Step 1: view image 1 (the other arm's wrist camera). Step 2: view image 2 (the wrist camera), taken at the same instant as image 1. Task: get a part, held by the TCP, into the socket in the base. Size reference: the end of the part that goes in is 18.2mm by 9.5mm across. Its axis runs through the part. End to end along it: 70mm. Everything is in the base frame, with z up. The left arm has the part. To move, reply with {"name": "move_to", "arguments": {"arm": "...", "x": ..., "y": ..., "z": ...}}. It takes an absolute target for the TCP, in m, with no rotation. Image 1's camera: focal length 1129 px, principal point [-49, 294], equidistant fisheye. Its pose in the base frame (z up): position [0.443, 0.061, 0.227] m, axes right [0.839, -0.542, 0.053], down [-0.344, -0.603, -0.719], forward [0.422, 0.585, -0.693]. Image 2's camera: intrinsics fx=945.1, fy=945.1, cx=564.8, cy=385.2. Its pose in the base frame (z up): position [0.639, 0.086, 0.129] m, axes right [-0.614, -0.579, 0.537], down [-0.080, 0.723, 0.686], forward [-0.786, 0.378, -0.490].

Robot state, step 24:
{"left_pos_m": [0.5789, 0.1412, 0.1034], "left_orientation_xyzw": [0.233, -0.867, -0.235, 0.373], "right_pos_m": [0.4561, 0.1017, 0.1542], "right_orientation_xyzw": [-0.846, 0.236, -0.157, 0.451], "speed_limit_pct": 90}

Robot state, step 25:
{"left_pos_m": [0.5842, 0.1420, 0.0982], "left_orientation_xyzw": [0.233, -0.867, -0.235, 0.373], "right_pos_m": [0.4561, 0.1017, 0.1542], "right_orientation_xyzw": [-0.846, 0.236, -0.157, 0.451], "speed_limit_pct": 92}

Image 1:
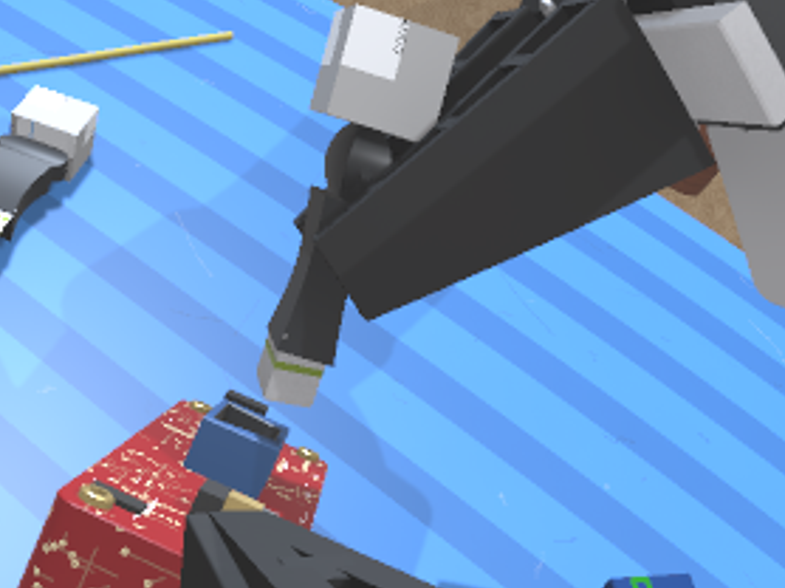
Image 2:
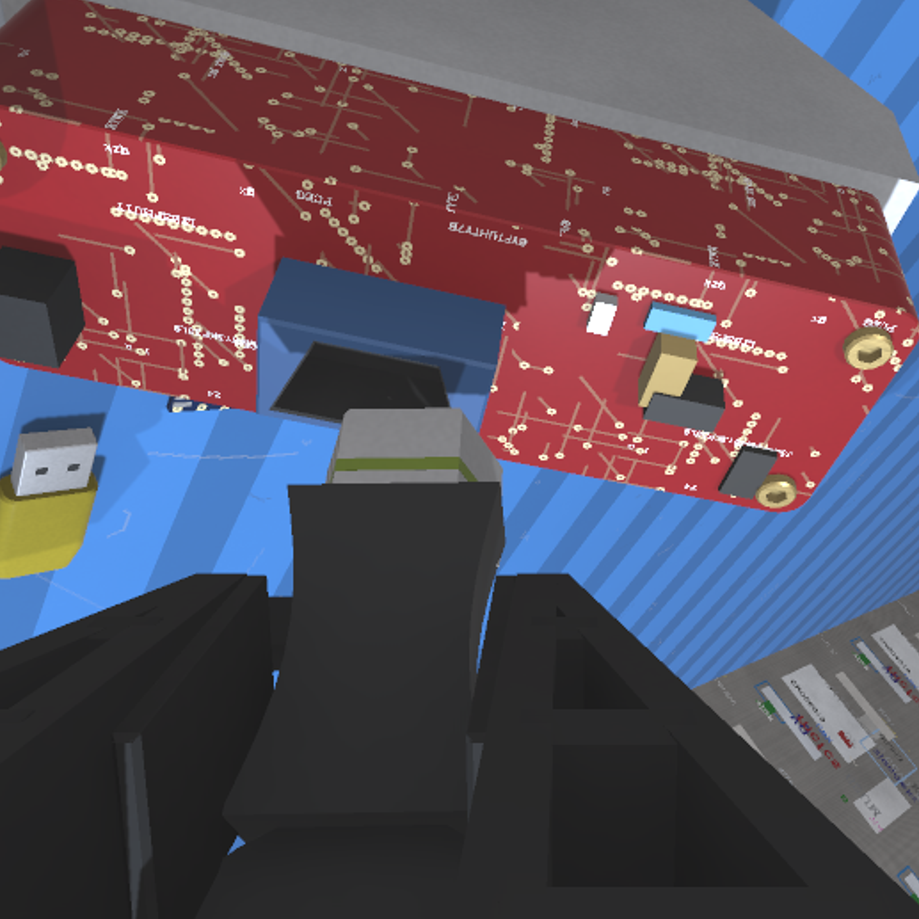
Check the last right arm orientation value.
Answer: [-0.846, 0.236, -0.157, 0.451]

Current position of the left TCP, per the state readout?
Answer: [0.5842, 0.1420, 0.0982]
